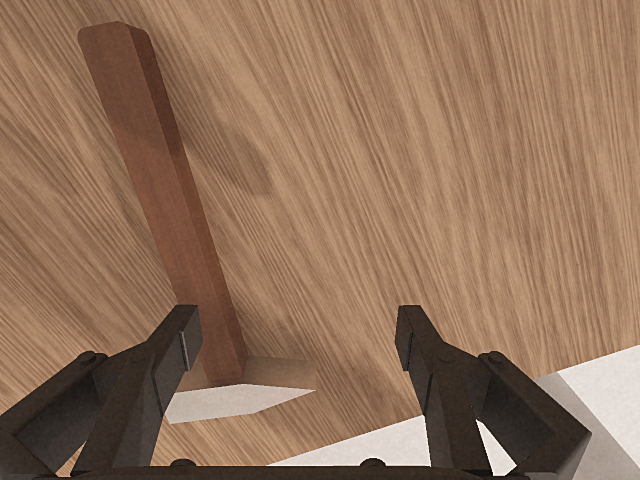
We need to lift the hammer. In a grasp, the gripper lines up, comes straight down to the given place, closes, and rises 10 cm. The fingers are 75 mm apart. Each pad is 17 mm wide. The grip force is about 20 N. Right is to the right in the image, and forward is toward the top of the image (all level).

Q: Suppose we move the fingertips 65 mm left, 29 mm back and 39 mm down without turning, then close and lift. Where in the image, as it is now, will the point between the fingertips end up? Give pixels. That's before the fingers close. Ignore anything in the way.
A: (177, 324)

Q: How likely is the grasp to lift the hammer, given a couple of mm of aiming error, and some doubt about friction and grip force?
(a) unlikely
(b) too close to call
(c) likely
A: c
